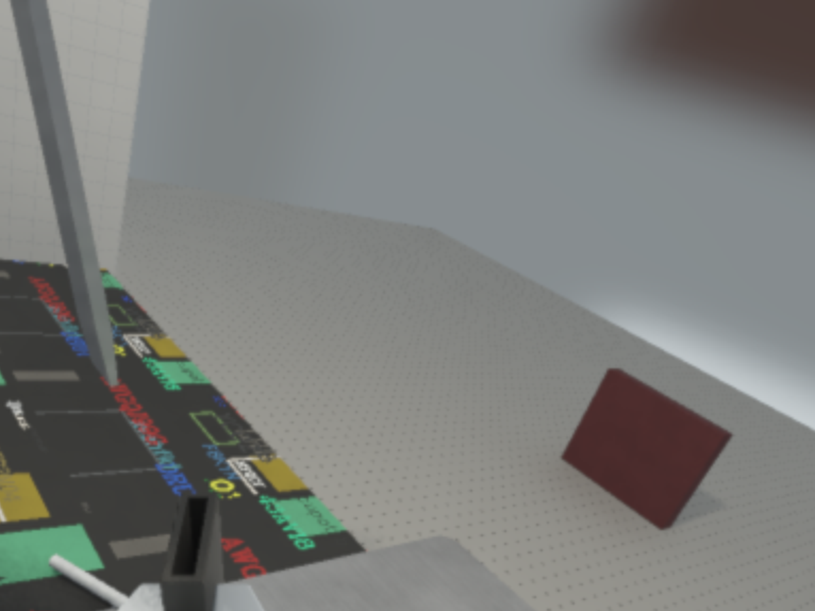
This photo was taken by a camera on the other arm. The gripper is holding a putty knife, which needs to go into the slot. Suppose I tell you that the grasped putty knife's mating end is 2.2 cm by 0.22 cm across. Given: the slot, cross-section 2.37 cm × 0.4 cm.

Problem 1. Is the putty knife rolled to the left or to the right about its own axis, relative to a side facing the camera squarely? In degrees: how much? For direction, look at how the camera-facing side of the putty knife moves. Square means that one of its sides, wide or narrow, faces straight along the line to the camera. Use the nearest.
Right, 7 degrees
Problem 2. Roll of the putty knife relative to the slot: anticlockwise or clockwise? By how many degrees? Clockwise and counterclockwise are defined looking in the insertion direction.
Anticlockwise, 23 degrees
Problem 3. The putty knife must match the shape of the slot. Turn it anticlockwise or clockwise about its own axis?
Clockwise
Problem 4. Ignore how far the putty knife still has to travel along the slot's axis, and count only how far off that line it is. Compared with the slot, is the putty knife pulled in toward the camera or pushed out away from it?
Pushed out
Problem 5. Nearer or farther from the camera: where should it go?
nearer
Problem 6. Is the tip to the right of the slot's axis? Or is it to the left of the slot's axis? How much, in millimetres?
Left, 11.2 mm
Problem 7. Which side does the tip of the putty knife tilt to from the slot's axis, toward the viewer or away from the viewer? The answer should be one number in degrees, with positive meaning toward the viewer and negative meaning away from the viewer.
10
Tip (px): (103, 372)
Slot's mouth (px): (191, 533)
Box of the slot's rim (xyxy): [170, 496, 208, 576]
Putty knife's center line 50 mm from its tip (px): (29, 15)
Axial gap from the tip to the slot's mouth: 26.6 mm
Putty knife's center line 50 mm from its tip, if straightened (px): (46, 7)
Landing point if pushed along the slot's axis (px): (124, 503)
